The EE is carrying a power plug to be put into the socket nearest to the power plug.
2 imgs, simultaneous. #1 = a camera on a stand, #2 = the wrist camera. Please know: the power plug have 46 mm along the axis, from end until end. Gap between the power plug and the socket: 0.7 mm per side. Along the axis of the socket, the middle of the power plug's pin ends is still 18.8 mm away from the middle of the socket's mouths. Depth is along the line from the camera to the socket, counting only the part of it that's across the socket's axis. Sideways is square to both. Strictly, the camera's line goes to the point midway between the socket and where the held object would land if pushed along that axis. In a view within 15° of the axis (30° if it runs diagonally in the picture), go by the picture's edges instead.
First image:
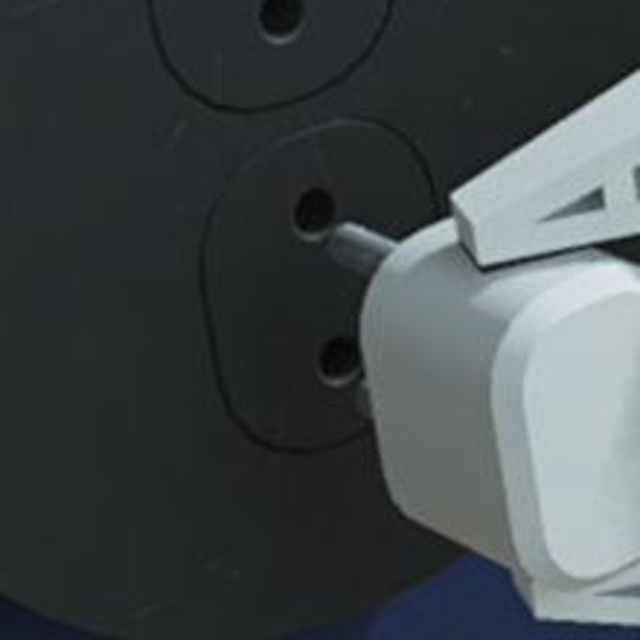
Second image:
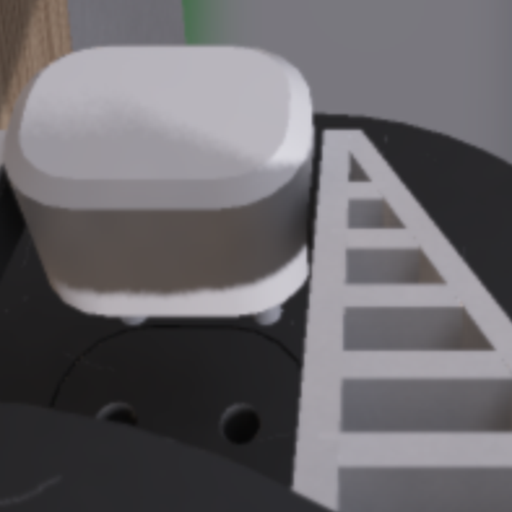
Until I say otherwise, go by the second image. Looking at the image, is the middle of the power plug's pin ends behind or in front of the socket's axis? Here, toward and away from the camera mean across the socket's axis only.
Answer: behind
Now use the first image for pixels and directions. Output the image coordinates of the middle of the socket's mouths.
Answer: (328, 286)
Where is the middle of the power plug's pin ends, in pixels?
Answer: (355, 318)
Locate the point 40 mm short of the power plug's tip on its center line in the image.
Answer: (572, 417)
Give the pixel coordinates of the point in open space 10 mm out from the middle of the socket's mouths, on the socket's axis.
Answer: (377, 308)
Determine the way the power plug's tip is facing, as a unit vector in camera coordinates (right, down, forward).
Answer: [-0.73, -0.22, 0.65]
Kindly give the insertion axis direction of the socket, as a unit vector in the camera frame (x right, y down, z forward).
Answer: [-0.73, -0.22, 0.65]
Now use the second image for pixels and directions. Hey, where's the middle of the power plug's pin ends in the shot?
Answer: (200, 312)
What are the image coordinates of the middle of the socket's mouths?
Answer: (178, 423)
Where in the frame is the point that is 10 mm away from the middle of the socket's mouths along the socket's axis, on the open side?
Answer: (169, 393)
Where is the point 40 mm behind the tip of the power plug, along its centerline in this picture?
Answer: (164, 143)
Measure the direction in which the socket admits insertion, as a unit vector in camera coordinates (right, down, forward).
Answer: [0.00, 0.71, 0.70]
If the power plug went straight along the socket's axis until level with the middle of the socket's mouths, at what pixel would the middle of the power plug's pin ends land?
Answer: (213, 372)
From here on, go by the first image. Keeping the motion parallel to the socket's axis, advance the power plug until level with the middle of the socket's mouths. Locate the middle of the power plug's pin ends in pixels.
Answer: (263, 276)
